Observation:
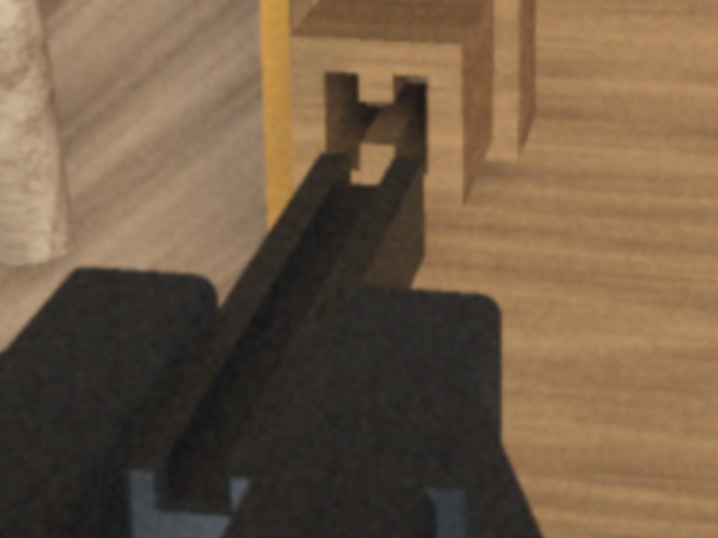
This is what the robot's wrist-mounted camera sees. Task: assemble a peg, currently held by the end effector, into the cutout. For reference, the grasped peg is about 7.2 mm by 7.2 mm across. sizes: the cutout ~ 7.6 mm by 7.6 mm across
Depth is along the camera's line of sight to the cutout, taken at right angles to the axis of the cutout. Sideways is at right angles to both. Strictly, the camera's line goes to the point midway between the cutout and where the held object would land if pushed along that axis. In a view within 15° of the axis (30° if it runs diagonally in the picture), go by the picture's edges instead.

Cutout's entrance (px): [376, 123]
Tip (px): [374, 201]
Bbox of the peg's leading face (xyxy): [329, 157, 419, 245]
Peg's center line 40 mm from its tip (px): [204, 514]
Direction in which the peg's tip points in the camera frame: [0.15, -0.31, 0.94]
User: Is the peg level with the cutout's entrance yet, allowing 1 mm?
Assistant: No
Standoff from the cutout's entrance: 7.8 mm
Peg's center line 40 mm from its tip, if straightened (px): [204, 514]
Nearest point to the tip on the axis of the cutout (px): [352, 162]
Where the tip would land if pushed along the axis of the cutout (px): [397, 160]
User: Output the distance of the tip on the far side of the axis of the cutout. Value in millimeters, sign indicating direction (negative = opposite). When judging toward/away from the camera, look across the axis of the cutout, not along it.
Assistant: 1.7
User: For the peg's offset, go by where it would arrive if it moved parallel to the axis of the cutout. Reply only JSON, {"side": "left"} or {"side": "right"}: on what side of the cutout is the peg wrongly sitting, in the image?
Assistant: {"side": "right"}
